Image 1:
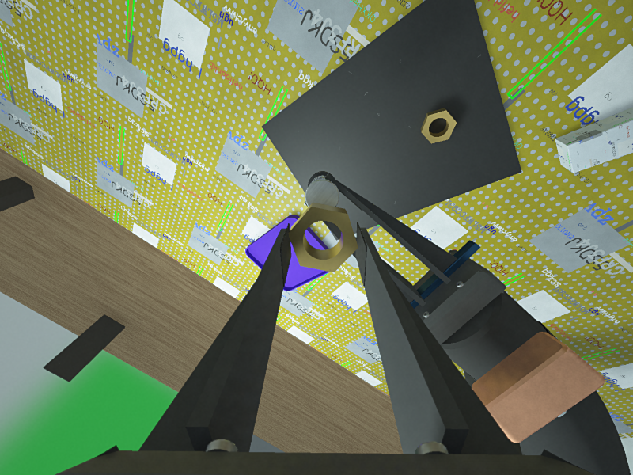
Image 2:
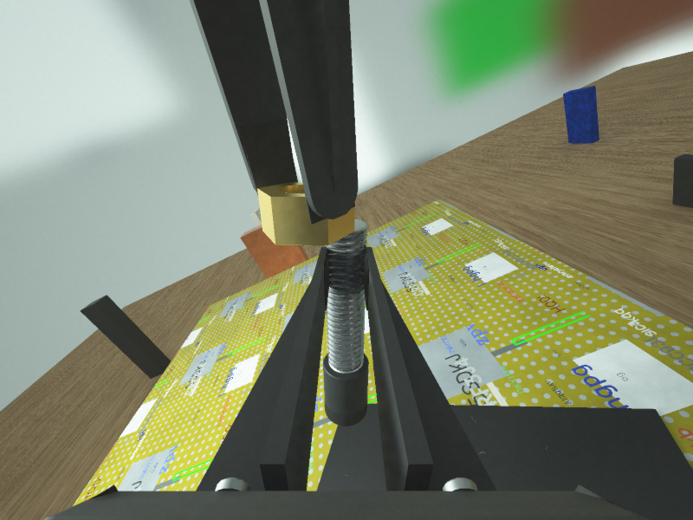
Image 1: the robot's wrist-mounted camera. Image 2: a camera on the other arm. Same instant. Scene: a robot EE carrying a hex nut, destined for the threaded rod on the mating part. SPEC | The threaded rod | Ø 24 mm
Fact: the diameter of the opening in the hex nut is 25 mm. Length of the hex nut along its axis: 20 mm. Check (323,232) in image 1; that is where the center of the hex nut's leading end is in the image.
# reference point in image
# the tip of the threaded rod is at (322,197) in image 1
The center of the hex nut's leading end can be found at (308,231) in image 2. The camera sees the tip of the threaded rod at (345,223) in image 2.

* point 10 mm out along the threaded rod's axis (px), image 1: (322,199)
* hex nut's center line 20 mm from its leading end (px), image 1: (323,240)
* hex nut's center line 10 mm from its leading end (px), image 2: (307,211)
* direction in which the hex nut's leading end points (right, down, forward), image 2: [0.00, 0.92, 0.40]
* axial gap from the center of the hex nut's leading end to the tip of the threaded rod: 1 mm
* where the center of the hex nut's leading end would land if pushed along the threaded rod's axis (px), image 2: (308,233)
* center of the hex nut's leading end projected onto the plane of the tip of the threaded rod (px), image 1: (323,232)

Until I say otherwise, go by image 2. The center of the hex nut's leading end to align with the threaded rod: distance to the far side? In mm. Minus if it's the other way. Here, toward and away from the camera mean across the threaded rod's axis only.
15

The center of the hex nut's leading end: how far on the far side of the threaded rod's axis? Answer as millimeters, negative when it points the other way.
-15
